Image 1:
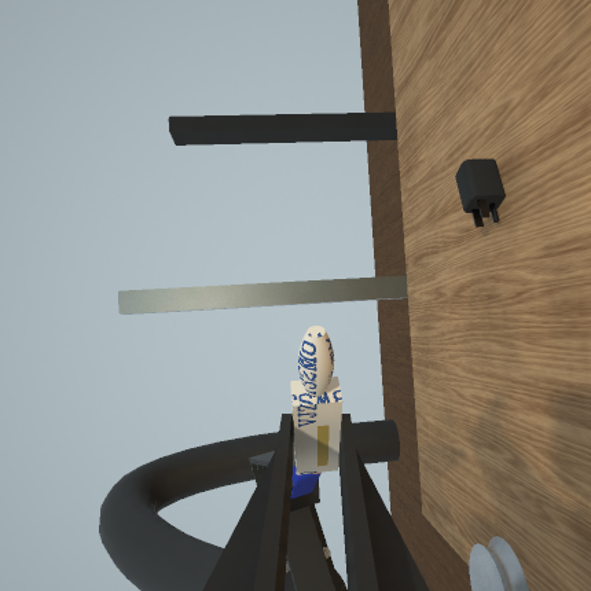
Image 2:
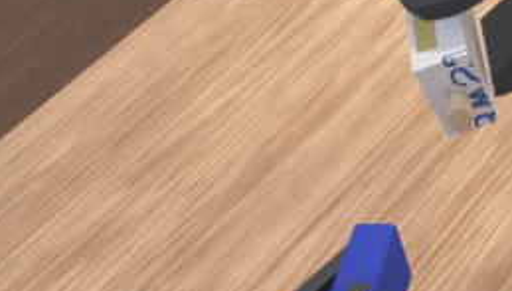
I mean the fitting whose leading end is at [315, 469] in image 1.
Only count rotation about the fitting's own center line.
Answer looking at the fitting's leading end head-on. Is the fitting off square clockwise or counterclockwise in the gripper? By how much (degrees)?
clockwise, 7°
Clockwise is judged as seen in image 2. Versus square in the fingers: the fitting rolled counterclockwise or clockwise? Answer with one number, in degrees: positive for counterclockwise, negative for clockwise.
-7
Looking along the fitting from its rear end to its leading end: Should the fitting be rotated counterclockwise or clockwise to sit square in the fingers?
clockwise
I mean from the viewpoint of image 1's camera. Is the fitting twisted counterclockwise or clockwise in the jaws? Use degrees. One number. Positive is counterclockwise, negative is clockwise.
7
